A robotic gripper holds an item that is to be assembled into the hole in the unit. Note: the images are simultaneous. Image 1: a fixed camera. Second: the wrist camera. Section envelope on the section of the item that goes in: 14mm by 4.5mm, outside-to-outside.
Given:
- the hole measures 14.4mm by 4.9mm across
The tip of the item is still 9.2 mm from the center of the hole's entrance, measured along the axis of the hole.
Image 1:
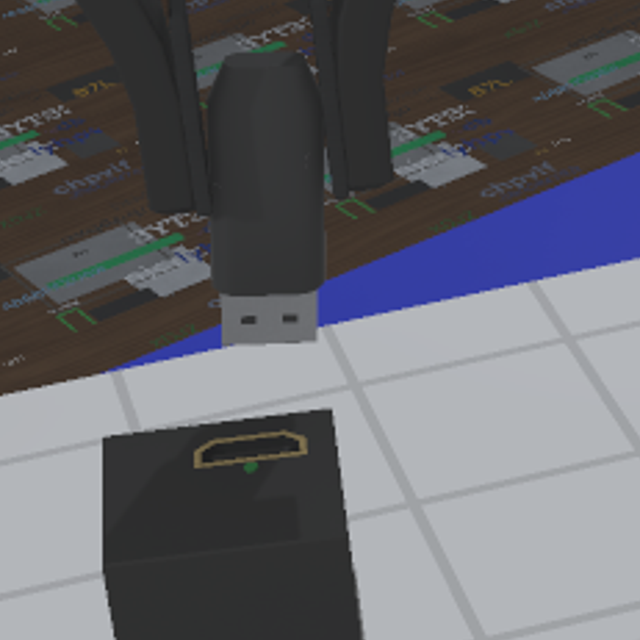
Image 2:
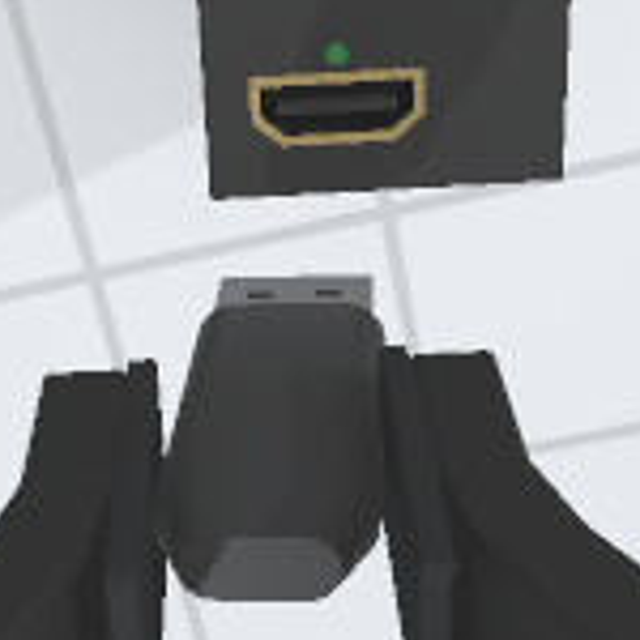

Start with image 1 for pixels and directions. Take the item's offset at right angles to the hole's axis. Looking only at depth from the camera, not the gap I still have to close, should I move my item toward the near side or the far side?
Toward the near side.

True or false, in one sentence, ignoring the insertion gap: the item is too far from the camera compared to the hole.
True, it is too far from the camera.

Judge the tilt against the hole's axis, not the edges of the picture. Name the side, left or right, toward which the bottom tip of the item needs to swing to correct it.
right

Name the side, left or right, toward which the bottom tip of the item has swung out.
left

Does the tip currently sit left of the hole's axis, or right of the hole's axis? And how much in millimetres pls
right, 5.0 mm

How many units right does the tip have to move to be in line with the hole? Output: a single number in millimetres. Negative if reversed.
-5.0

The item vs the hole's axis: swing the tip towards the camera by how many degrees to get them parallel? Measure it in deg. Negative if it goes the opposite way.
0

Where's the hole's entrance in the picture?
[249, 448]

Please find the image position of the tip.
[269, 337]

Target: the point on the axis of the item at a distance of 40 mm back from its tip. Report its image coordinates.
[264, 91]

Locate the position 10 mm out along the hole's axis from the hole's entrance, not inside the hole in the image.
[241, 389]

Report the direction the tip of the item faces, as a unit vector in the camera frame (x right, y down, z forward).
[0.01, 0.88, 0.47]

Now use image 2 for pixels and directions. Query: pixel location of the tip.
[297, 297]

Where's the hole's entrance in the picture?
[337, 108]

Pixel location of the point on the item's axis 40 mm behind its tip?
[263, 531]

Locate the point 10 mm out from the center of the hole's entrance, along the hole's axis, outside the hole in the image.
[344, 142]

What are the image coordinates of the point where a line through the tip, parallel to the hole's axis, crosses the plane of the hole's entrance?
[294, 258]

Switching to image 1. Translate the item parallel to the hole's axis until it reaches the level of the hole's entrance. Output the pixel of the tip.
[276, 390]

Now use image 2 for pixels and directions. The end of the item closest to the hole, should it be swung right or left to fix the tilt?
It should be swung left.

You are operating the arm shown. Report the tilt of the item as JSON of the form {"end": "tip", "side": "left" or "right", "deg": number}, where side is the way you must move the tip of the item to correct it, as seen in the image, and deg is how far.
{"end": "tip", "side": "left", "deg": 6}
